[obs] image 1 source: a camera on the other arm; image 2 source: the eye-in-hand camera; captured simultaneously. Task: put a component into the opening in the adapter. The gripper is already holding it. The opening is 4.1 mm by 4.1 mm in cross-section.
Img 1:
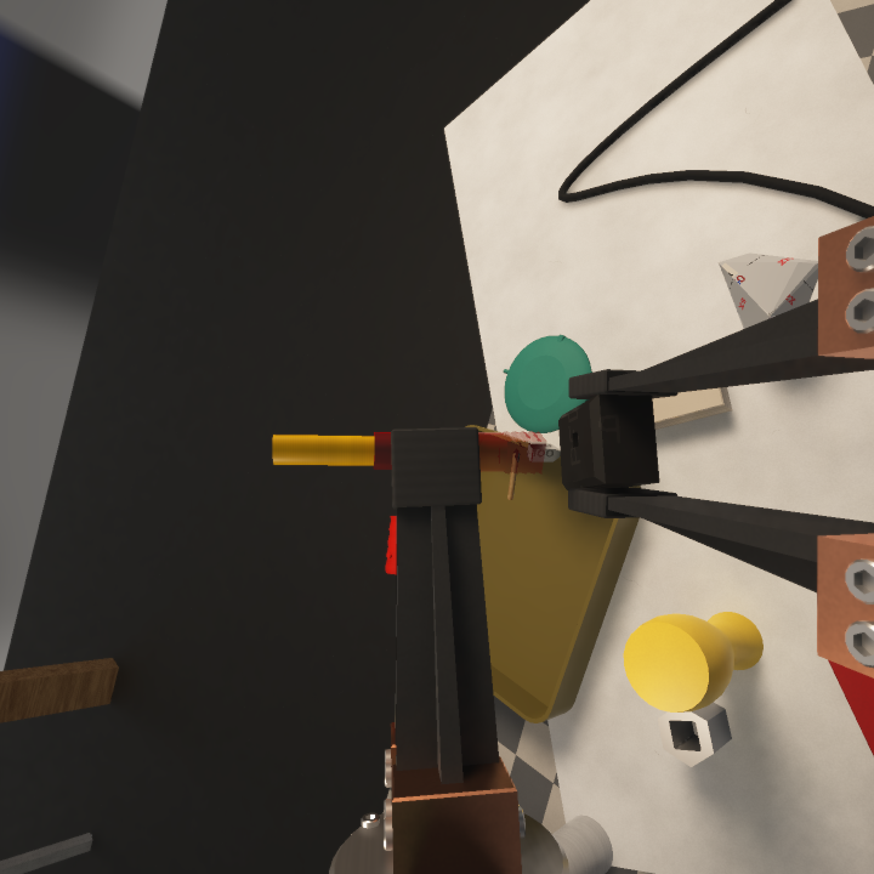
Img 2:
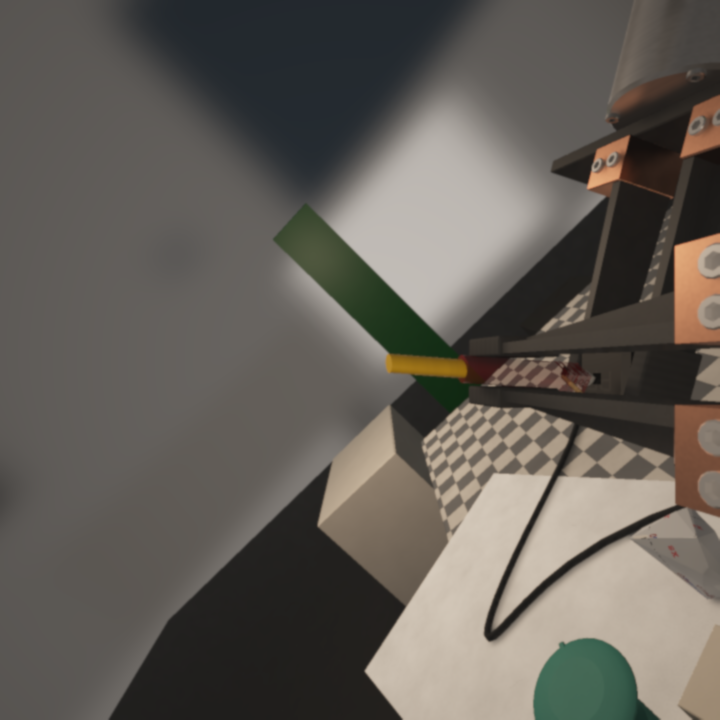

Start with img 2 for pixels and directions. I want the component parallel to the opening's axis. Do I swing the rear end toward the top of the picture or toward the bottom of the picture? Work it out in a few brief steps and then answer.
Tip at (592, 378)
50 mm back along its center line: (461, 368)
If it were straight, that would be at (462, 373)
The difference has a component of 5.2 px toward the top of the picture
At about 3.07 px/mm, that's 5.2 / 3.07 = 1.7 mm
Its rear end leans asin(1.7 / 50) = 2° that way, so its tip points toward the bottom of the picture
Answer: Down
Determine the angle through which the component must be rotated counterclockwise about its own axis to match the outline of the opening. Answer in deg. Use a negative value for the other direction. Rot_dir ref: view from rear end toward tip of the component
31
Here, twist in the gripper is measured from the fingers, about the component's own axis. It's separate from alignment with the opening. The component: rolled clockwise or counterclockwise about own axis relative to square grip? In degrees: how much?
31 deg clockwise
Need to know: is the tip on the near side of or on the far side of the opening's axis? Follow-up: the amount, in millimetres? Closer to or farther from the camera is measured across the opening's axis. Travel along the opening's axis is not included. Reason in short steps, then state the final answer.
Img 2: tip at (592, 378), opening at (596, 378)
Img 1: tip at (559, 452), opening at (575, 439)
Let g be the gap along the axis, d the offset away from img 2's camera, and s the offset downward in img 2
s ≈ -0.1 mm
In img 2 it looks 1.3 mm out along the axis: 0.75 g + 0.66 d = 1.3
In img 1 it looks 3.5 mm across the axis (down is positive): -0.99 d + 0.14 s = 3.5
Solving: g = 4.9 mm, d = -3.5 mm
Answer: 3.5 mm to the near side
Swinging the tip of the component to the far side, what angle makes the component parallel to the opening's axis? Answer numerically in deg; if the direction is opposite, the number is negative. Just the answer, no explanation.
1
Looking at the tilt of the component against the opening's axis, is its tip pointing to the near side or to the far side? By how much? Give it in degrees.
1 deg to the near side
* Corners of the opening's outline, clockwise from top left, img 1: (572, 433), (577, 431), (578, 446), (573, 448)
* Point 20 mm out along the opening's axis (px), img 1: (503, 440)
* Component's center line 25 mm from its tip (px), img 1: (468, 451)
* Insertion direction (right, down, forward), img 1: [0.99, -0.01, 0.11]
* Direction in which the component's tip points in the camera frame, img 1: [0.99, 0.01, 0.14]
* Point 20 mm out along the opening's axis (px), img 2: (548, 377)
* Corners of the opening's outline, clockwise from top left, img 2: (592, 373), (601, 373), (600, 384), (592, 384)
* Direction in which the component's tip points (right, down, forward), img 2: [0.97, 0.07, 0.22]
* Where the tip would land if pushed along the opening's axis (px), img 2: (604, 378)
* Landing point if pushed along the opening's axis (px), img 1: (576, 452)
